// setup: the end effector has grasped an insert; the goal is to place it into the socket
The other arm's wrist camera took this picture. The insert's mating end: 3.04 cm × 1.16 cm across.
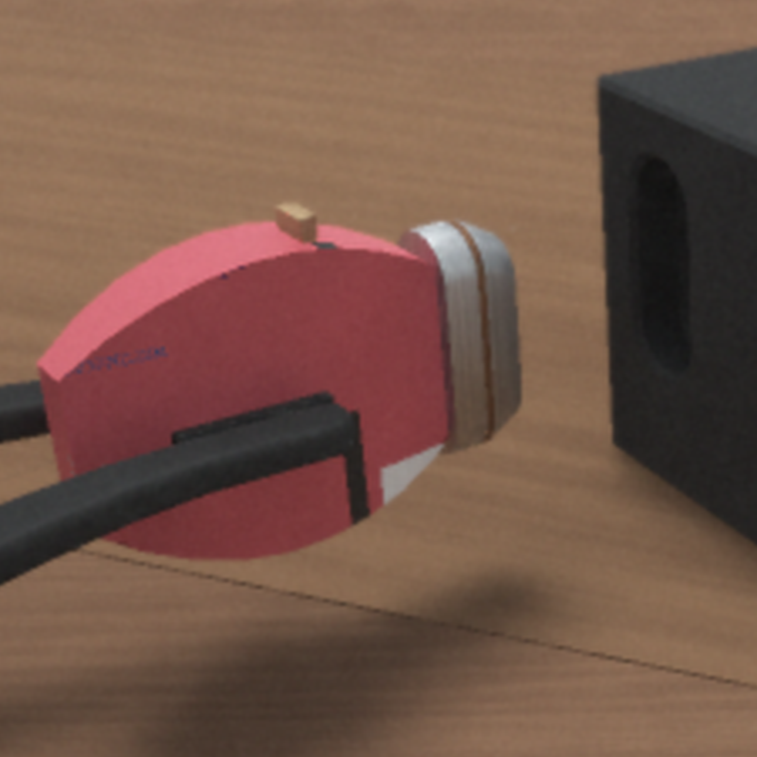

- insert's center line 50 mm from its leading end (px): (112, 435)
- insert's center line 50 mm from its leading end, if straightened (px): (102, 430)
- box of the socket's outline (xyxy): [631, 159, 686, 375]
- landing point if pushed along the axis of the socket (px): (670, 278)
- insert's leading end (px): (498, 324)
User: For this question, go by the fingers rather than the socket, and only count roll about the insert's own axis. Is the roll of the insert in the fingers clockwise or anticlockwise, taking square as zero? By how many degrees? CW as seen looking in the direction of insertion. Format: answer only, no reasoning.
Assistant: 0°
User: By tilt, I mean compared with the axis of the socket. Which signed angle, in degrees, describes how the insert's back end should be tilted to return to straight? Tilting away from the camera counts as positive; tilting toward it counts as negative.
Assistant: +4°
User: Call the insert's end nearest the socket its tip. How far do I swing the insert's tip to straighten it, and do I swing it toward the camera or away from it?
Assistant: 4°, toward the camera
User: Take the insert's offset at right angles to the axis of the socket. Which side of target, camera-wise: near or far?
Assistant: Near.
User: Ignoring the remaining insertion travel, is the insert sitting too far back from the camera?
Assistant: No.
